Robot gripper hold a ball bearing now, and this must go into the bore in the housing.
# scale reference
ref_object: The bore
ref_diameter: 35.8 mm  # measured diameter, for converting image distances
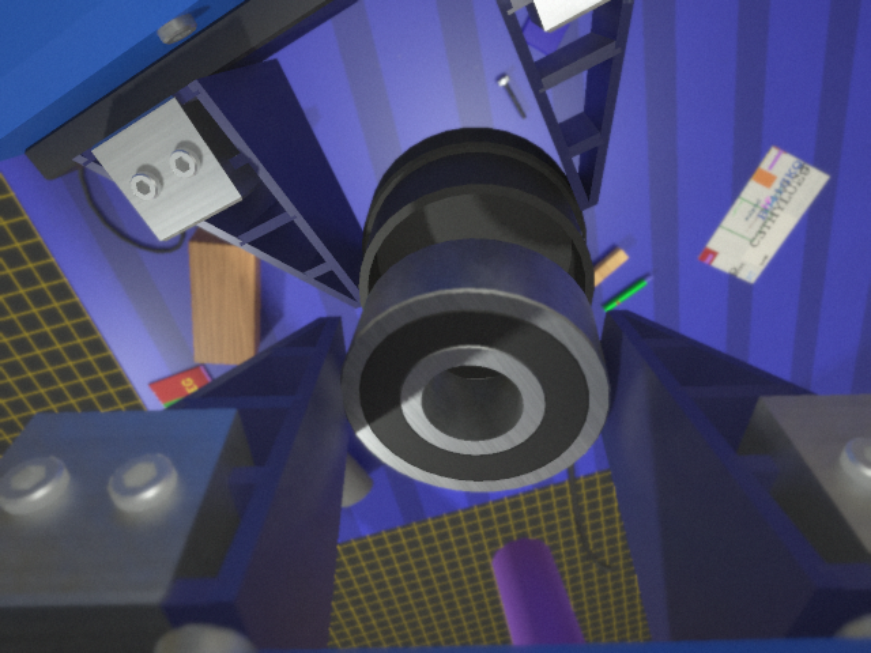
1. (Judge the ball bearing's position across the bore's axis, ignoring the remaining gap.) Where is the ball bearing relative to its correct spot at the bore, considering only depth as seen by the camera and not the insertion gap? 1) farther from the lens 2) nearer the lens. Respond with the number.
1

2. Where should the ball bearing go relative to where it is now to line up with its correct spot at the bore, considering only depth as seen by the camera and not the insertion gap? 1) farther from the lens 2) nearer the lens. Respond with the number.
2

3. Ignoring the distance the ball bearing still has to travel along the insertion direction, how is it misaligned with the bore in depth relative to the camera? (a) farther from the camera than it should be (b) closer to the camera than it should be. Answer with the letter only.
a

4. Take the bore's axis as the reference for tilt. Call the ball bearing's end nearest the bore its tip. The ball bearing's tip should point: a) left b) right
a
